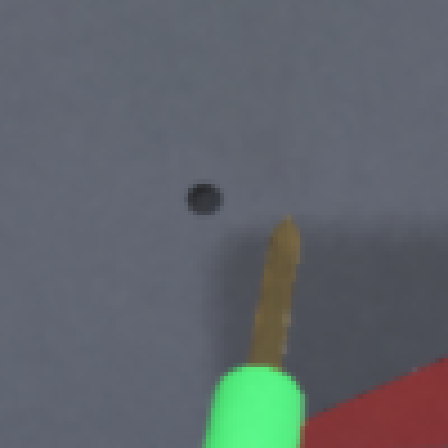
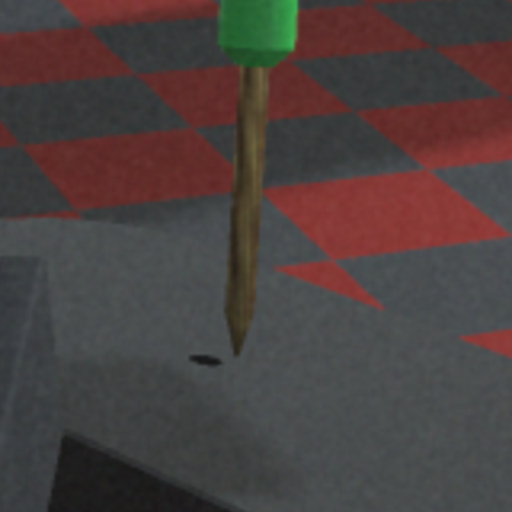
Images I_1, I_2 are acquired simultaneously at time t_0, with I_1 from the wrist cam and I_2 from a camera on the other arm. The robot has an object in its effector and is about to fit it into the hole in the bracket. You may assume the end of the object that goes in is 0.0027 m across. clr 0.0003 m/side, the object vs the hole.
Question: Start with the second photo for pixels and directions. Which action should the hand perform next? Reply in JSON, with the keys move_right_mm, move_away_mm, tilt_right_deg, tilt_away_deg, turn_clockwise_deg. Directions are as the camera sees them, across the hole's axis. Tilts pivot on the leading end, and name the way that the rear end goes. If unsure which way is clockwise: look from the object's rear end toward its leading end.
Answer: {"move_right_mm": -2.8, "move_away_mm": 7.2, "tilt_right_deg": 6, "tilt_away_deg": -5, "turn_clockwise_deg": 0}
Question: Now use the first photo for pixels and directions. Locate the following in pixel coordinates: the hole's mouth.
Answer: (204, 199)
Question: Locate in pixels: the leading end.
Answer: (288, 216)
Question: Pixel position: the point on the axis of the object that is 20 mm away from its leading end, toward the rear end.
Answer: (268, 342)
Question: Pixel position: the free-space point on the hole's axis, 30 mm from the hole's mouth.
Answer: (205, 374)
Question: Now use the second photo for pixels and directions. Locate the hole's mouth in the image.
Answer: (205, 360)
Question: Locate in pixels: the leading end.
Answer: (236, 356)
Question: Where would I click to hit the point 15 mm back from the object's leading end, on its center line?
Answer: (247, 192)
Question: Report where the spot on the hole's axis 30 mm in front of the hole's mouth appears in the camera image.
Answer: (259, 49)
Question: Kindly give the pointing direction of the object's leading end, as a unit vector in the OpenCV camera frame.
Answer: [-0.06, 1.00, 0.03]
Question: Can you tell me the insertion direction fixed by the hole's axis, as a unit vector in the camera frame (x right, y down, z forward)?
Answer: [-0.18, 0.98, 0.12]
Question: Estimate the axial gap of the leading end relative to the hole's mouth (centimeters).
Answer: 0.29 cm
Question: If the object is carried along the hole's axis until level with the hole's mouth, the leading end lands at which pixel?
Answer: (231, 387)
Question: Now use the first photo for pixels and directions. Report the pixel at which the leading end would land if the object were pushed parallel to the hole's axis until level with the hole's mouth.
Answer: (287, 201)
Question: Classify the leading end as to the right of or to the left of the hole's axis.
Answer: right
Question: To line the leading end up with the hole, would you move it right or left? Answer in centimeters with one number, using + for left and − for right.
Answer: 0.76
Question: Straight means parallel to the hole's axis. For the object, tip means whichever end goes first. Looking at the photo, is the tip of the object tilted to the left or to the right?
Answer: To the right.
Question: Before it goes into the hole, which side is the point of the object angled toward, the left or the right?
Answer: It's angled toward the right.
